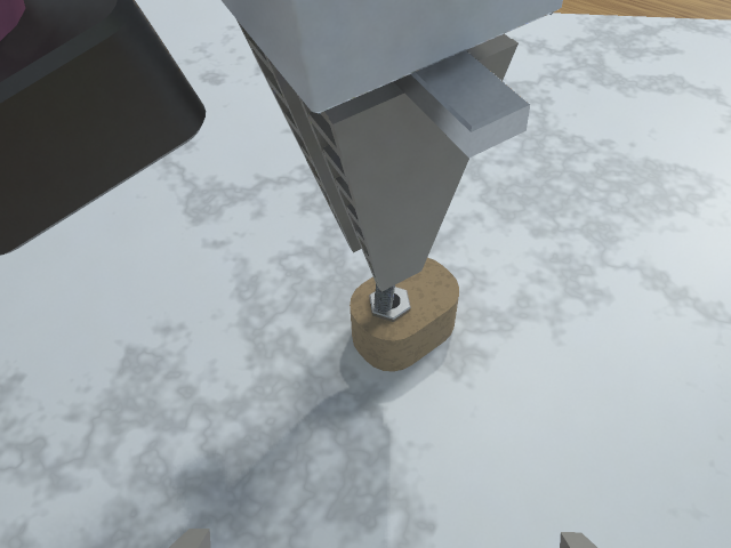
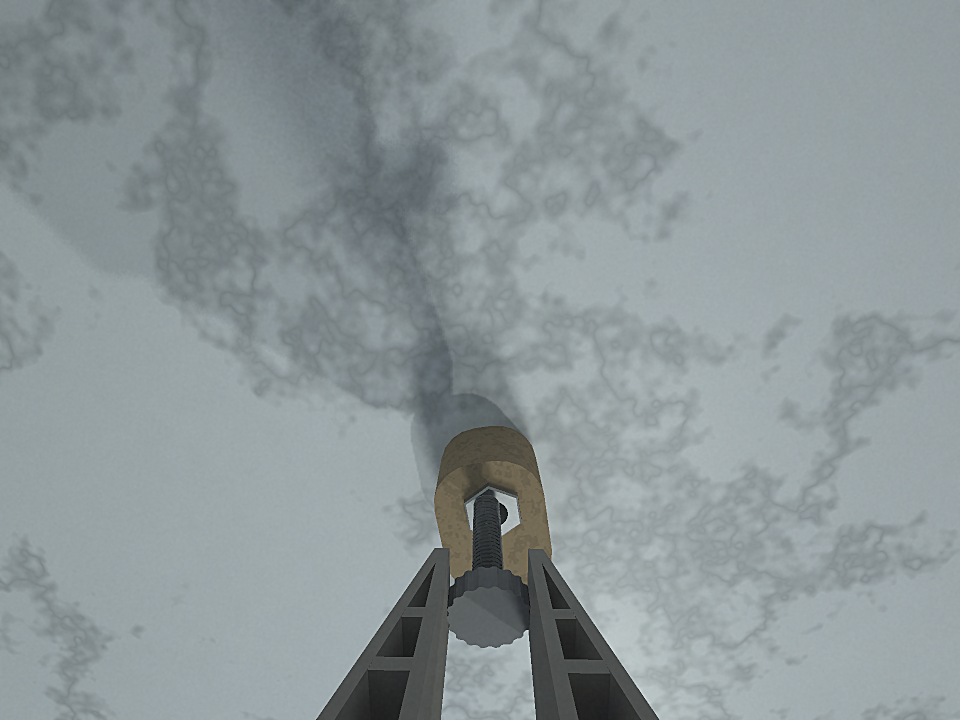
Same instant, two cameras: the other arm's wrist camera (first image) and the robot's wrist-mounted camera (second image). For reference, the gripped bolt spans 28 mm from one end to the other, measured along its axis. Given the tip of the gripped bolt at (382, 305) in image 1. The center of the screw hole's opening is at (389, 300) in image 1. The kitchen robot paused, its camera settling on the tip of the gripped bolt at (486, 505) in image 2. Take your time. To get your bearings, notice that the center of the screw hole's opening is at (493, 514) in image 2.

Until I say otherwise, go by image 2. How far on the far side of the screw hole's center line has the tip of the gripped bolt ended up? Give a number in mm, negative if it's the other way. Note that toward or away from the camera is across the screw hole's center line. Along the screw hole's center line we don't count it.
-3.5
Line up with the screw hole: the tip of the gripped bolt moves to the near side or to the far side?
Far side
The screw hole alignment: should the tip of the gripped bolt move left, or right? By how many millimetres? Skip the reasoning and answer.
Right, 1.5 mm
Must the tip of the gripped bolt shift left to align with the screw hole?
No
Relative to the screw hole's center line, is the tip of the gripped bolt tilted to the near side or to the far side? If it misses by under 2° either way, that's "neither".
Near side
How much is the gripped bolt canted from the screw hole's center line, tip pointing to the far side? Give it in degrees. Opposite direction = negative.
-6
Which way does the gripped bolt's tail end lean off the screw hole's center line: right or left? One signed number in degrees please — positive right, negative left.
1
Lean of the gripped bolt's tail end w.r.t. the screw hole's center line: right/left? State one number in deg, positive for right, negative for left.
1
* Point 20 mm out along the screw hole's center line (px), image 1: (390, 260)
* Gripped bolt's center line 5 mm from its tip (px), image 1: (384, 295)
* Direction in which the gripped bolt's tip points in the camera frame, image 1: [-0.07, 0.67, 0.74]
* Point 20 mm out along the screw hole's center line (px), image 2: (494, 578)
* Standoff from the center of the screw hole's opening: 1.6 mm
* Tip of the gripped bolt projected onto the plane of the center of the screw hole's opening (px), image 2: (486, 500)
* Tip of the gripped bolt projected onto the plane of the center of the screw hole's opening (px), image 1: (382, 308)
